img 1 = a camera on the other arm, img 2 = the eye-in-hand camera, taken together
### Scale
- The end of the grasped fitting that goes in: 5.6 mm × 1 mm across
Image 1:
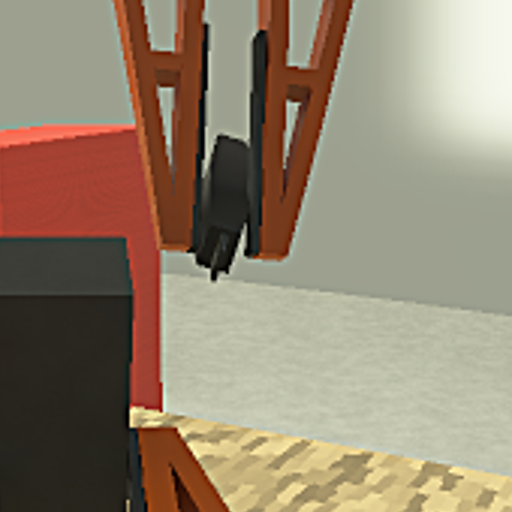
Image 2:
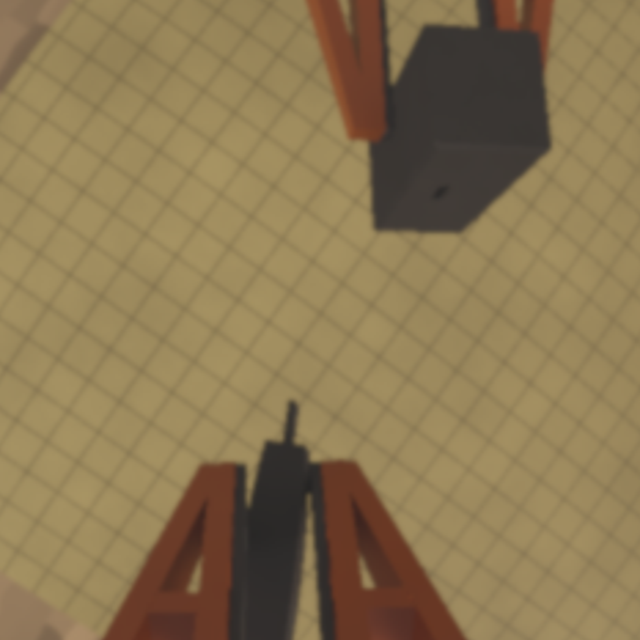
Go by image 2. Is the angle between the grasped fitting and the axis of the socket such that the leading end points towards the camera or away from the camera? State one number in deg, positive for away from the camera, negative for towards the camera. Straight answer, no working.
6
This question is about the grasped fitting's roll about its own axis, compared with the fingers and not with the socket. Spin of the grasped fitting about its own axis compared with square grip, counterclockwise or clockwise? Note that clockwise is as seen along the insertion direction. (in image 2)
counterclockwise
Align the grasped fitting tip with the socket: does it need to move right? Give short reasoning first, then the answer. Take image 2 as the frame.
Leading end at (294, 403), socket at (441, 193)
Gap along the axis ≈ 27.8 mm
Pushed straight in, it lands at (287, 186)
Its miss has a component of 153.0 px left
Scale that way ≈ 7.73 px/mm
Offset = 153.0 / 7.73 = 19.8 mm
Answer: yes
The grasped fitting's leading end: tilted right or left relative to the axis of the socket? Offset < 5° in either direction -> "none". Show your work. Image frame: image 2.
Leading end at (294, 403)
20 mm back along its center line: (271, 565)
If it were straight, that would be at (297, 566)
The difference has a component of 24.3 px left
At about 8.18 px/mm, that's 24.3 / 8.18 = 3.0 mm
Its rear end leans asin(3.0 / 20) = 9° that way, so its leading end points right
Answer: right
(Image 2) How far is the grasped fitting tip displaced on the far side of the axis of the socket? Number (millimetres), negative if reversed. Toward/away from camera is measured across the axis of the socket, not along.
-5.7
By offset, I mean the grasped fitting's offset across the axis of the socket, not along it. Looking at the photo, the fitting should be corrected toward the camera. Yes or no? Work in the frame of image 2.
No
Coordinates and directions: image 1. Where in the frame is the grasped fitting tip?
(217, 266)
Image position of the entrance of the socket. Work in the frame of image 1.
(75, 373)
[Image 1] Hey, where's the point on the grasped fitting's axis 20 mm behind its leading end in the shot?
(222, 208)
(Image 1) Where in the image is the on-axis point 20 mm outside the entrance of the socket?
(73, 301)
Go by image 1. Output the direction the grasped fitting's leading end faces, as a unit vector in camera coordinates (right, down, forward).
[-0.16, 0.58, -0.80]
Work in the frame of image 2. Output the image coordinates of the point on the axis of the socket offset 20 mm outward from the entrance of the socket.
(449, 342)
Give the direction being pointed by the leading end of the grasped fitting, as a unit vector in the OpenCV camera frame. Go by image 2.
[0.14, -0.98, 0.12]
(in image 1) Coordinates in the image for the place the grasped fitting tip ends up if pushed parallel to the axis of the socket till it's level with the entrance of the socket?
(248, 359)
